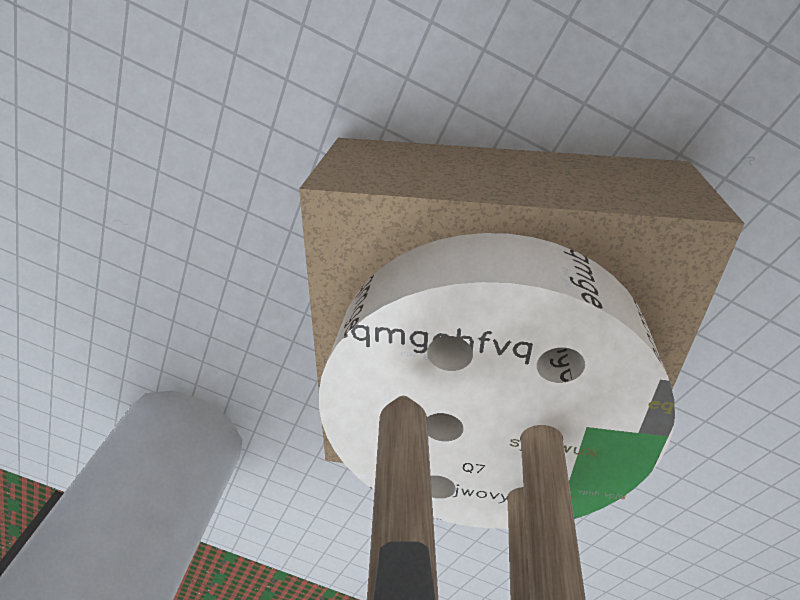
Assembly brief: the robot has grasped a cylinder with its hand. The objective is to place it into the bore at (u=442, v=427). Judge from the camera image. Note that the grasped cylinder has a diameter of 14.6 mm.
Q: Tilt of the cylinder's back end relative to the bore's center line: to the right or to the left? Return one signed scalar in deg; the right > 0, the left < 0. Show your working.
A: Tip at [403, 402]
50 mm back along its center line: [402, 529]
If it were straight, that would be at [375, 552]
The difference has a component of 25.0 px to the right
At about 4.21 px/mm, that's 25.0 / 4.21 = 5.9 mm
Its back end leans asin(5.9 / 50) = 7° that way, so its tip points to the left
Final answer: 7
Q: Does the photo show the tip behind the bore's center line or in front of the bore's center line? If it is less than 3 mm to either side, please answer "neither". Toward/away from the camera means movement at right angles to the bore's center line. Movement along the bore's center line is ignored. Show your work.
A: Tip at [403, 402], bore at [442, 427]
Gap along the axis ≈ 12.4 mm
Pushed straight in, it lands at [408, 376]
Its miss has a component of 45.6 px toward the viewer
Scale that way ≈ 2.01 px/mm
Offset = 45.6 / 2.01 = 22.7 mm
Final answer: In front
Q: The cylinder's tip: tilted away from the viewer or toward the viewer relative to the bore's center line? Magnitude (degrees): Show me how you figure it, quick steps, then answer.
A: If it were straight, the cylinder would be seen about 46° from end-on
It's seen about 35° from end-on
Its back end leans 46 - 35 = 11° toward the viewer, so its tip points away from the viewer
Final answer: Away, 11°
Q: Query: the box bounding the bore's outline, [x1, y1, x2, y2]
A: [422, 413, 463, 441]
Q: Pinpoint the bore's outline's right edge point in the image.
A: [463, 430]
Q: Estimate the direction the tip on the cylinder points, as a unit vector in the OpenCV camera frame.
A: [0.00, -0.41, 0.91]
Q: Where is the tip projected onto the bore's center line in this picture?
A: [440, 455]
